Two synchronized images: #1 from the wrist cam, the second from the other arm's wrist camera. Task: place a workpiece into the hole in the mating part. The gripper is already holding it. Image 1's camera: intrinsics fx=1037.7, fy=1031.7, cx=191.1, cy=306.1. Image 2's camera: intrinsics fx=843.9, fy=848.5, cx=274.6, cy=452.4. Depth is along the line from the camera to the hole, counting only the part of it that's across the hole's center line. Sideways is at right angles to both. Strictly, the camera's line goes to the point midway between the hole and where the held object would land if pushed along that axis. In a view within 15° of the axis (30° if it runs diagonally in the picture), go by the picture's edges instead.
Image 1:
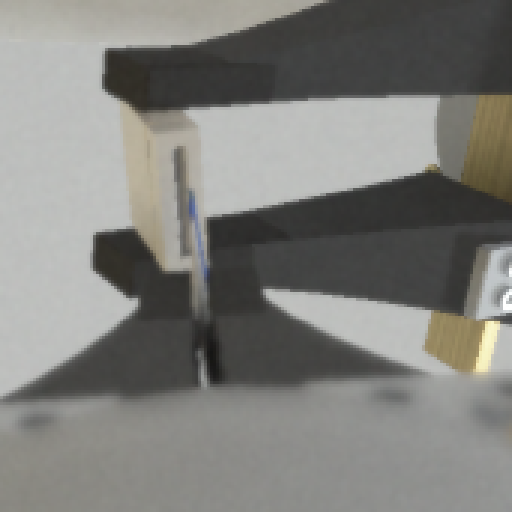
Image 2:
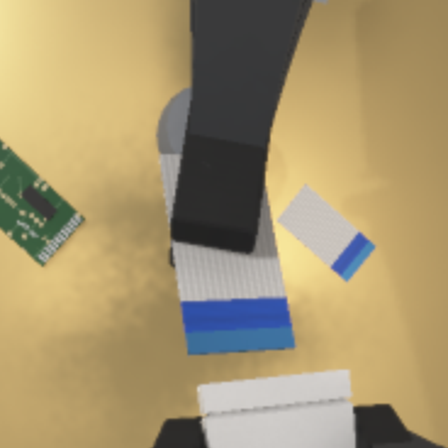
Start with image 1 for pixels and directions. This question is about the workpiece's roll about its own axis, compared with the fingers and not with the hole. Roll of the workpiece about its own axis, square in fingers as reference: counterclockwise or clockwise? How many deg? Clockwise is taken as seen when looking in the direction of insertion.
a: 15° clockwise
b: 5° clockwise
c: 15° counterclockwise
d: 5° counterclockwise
d

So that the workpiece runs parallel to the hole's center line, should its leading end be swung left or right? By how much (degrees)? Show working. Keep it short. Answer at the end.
Leading end at [198, 240]
30 mm back along its center line: [204, 335]
If it were straight, that would be at [266, 326]
The difference has a component of 54.2 px left
At about 6.85 px/mm, that's 54.2 / 6.85 = 7.9 mm
Its tail end leans asin(7.9 / 30) = 15° that way, so its leading end points right
Final answer: left, 15°

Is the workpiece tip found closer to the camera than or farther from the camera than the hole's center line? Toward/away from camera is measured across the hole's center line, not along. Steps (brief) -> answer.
Image 1: leading end at [198, 240], hole at [182, 203]
Image 2: leading end at [242, 351], hole at [272, 378]
Let g be the gap along the axis, d the offset away from image 1's camera, and s the offset to the right in image 1
s ≈ -1.8 mm
In image 1 it looks 6.6 mm out along the axis: 0.5 g + 0.87 d + 0.01 s = 6.6
In image 2 it looks 5.3 mm out along the axis: 1.0 g + 0.03 d + 0.04 s = 5.3
Solving: g = 5.2 mm, d = 4.6 mm
Final answer: farther
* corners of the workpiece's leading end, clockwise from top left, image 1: [187, 189], [192, 189], [209, 289], [205, 289]
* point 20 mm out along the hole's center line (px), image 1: [223, 253]
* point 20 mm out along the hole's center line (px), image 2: [259, 266]
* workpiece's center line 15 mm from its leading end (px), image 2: [230, 275]
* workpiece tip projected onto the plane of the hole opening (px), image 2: [246, 380]
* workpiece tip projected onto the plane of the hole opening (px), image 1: [189, 228]

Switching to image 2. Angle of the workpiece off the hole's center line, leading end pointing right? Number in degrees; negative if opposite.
3

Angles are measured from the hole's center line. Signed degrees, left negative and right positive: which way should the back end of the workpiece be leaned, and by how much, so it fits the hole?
+3°
